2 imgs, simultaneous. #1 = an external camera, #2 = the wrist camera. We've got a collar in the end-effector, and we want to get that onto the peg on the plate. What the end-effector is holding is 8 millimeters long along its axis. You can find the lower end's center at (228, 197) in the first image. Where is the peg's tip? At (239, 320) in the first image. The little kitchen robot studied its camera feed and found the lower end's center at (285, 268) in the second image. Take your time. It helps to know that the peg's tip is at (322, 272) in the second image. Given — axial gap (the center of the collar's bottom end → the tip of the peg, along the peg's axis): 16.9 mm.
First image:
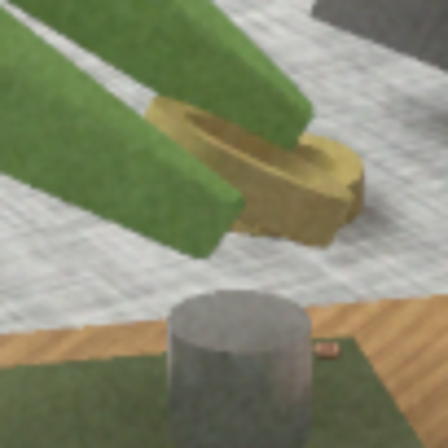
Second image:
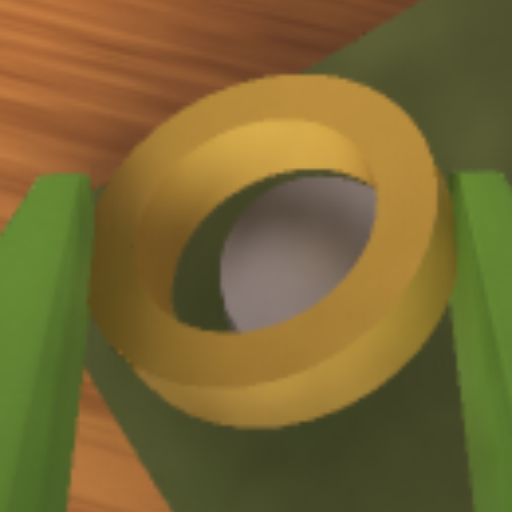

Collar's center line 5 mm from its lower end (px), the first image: (243, 165)
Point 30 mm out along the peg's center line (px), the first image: (240, 123)
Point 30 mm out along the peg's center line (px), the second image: (335, 201)
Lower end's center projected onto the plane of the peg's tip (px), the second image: (283, 300)
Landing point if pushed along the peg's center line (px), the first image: (228, 306)

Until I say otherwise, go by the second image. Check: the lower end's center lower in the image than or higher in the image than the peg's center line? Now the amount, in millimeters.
Lower, 2.8 mm

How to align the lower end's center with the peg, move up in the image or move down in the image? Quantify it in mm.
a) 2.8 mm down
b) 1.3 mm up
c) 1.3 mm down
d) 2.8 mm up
d

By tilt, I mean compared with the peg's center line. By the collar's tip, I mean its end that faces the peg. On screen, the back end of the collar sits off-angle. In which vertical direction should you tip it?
Down

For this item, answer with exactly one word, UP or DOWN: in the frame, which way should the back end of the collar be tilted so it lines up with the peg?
DOWN

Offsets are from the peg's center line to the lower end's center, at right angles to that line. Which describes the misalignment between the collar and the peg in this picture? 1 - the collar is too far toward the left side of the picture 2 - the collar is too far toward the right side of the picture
1

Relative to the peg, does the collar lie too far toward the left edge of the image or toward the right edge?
It lies too far toward the left edge.

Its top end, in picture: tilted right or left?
left

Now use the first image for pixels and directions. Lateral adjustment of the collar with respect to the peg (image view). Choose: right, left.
Right
